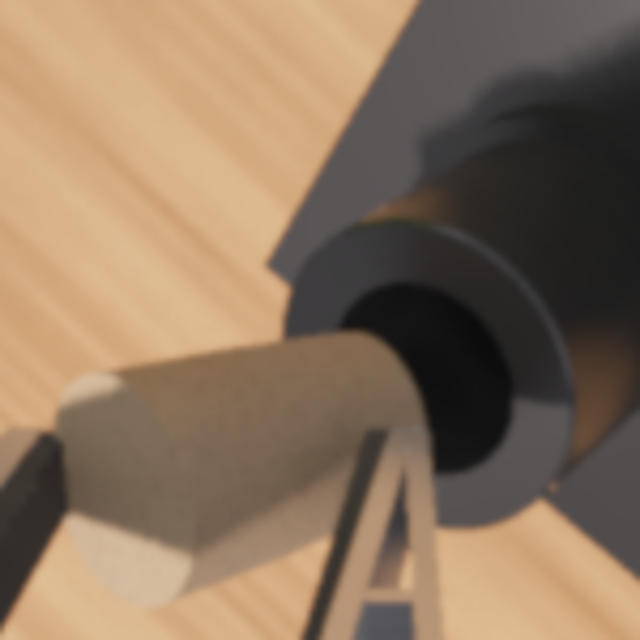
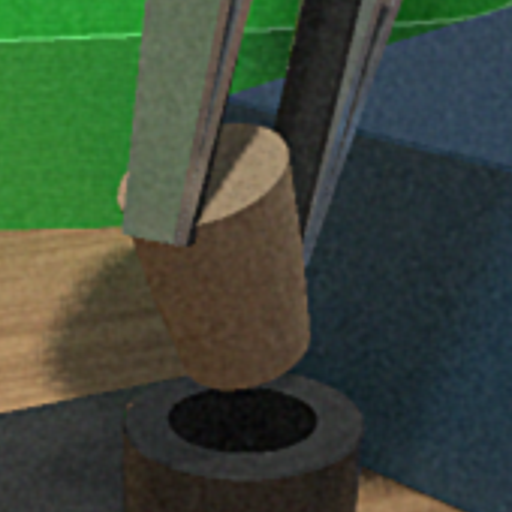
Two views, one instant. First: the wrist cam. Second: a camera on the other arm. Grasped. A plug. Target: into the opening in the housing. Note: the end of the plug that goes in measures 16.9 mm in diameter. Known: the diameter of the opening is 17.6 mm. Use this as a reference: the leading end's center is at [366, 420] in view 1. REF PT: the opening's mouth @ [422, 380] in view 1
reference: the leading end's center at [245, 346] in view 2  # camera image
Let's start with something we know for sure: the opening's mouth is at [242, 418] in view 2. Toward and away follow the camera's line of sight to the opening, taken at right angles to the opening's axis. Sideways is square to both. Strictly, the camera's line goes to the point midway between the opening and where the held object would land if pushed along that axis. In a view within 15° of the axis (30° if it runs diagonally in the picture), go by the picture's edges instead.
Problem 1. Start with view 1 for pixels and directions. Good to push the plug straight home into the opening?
No. Swing the plug's rear end 16° toward the bottom of the picture and 12° toward the viewer, pivoting on its leading end. Then slide it straight in.
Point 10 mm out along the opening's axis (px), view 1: [362, 424]
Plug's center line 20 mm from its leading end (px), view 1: [160, 480]
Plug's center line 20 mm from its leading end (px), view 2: [208, 202]
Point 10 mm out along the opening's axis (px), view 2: [246, 340]
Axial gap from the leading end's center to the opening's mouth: 9.3 mm
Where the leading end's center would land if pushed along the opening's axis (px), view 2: [241, 418]
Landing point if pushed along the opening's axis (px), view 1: [421, 379]
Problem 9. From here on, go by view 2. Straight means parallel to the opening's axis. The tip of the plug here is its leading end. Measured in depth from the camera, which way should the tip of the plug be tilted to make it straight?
Toward the camera
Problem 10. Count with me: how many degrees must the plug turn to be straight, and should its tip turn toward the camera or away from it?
15 degrees, toward the camera.
